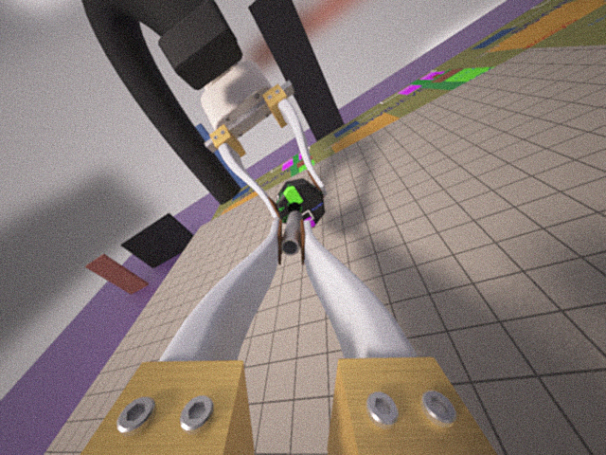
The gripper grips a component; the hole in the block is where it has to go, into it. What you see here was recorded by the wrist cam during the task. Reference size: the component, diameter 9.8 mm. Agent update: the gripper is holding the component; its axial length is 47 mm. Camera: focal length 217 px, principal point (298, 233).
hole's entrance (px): (294, 208)
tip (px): (295, 217)
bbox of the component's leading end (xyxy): [288, 210, 302, 224]
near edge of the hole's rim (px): (292, 202)
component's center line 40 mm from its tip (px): (290, 241)
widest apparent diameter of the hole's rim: 14 px
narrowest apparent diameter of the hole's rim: 13 px
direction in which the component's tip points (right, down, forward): [0.05, -0.39, 0.92]
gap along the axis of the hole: 12 mm
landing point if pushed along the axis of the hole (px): (294, 212)
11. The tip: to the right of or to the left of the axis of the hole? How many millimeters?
left, 1 mm
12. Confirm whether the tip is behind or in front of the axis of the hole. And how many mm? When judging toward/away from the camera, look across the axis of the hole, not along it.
behind, 3 mm
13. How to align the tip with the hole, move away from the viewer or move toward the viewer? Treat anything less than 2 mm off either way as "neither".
toward
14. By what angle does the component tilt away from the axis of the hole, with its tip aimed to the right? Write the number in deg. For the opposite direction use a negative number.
8.1
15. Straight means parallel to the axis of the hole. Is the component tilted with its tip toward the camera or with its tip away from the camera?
It's tilted 2.8° with its tip away from the camera.
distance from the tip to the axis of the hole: 3 mm
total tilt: 8.6°
